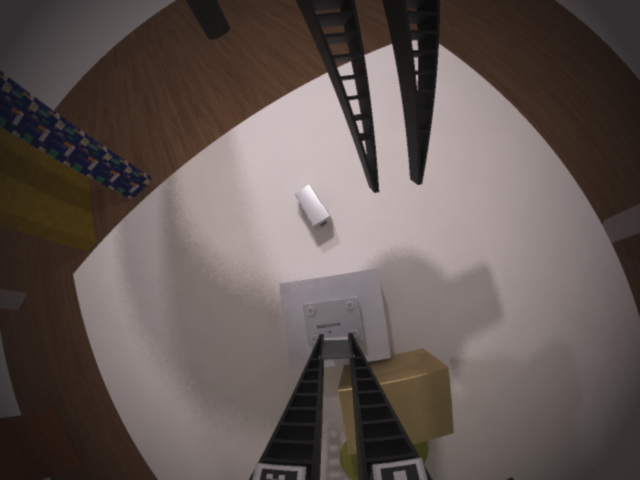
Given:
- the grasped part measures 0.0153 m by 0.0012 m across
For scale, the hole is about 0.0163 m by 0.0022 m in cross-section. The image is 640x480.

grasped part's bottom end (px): (336, 337)
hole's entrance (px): (328, 325)
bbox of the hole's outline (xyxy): [317, 322, 341, 328]
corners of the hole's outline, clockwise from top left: (317, 325), (340, 322), (341, 325), (317, 328)
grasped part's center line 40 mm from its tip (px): (336, 354)
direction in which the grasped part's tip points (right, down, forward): [0.06, 0.14, 0.99]
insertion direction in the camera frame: [0.16, 0.23, 0.96]
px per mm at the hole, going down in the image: 1.4

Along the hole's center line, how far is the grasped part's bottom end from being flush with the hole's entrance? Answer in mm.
Can't tell exactly from nearly end-on: probably 0 to 5 mm. A look from the side would settle it.
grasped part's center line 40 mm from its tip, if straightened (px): (329, 347)
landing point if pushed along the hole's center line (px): (336, 336)

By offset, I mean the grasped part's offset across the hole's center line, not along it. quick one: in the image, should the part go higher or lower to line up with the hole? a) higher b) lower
a

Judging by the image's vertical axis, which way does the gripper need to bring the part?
Up

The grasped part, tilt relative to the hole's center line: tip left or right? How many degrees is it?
left, 5.4°

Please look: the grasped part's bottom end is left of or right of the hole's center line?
right

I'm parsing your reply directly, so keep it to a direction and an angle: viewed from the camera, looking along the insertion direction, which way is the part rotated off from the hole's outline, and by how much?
clockwise 6.2°

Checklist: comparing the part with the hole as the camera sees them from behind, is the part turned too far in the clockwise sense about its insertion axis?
Yes

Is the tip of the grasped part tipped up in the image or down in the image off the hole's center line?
up
